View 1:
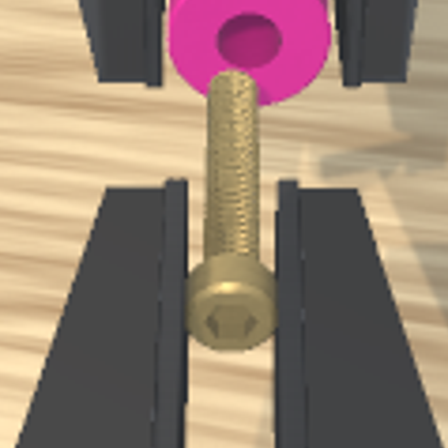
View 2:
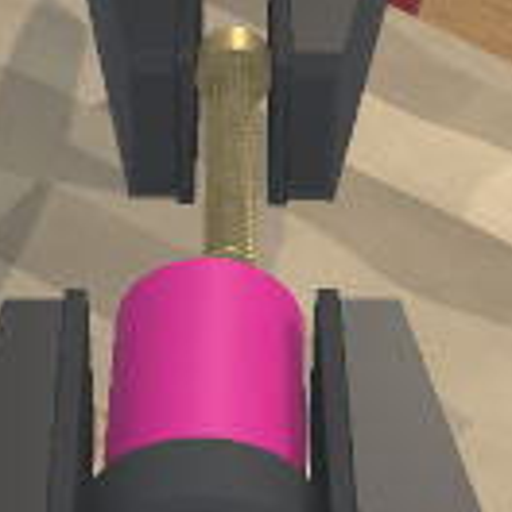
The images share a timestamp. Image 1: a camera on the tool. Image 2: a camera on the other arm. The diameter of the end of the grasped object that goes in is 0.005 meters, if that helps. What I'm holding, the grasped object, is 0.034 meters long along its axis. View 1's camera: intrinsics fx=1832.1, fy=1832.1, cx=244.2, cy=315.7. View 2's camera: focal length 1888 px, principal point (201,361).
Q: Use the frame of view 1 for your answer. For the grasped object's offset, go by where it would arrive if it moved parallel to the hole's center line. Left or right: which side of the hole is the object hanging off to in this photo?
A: left
